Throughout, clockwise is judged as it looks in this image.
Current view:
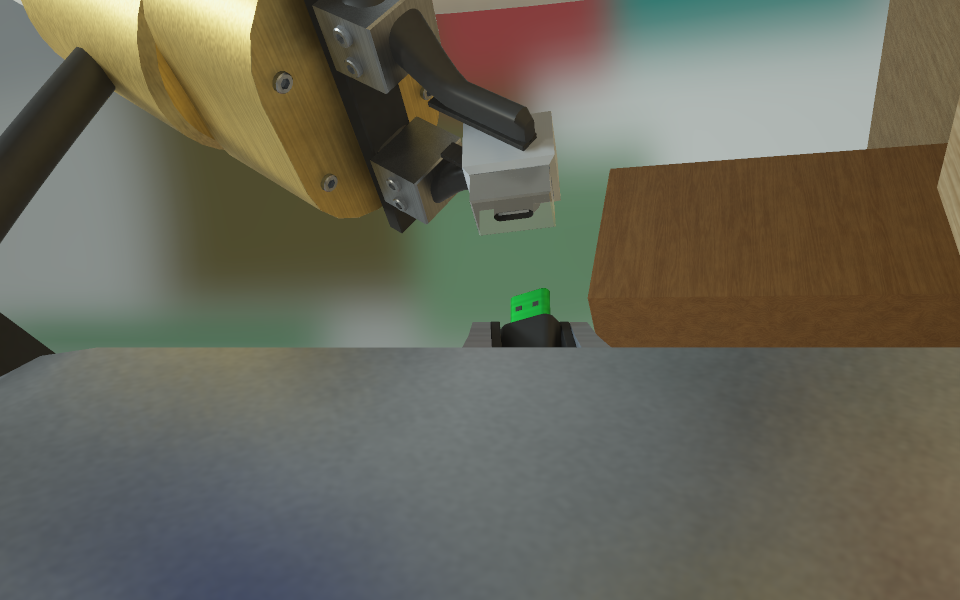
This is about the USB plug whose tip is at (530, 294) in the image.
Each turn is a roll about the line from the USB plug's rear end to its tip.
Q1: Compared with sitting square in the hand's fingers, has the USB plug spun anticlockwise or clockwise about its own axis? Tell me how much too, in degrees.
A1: Anticlockwise, 31.5°
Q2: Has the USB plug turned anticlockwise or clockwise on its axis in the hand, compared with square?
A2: Anticlockwise
